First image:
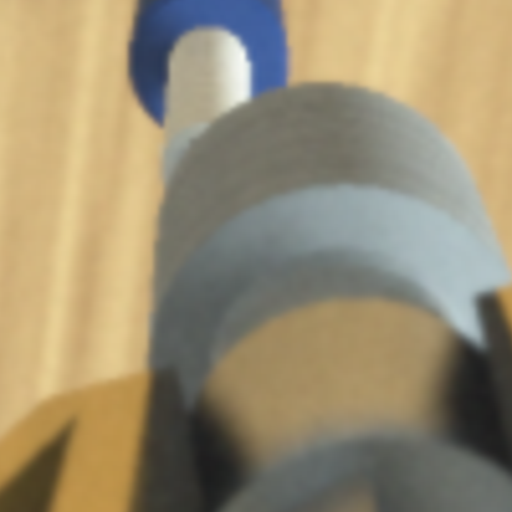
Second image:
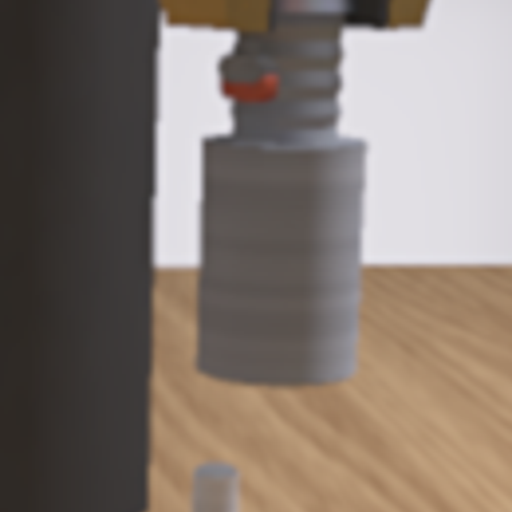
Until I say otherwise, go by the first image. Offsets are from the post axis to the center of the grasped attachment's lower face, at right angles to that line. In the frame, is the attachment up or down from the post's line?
It's down from the line in the frame.
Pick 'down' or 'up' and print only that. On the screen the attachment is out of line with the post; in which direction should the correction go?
up
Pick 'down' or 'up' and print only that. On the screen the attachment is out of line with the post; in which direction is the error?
down
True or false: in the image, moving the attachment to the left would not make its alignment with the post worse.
True
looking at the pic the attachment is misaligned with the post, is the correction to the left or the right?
to the left
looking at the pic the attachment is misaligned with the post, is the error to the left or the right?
to the right
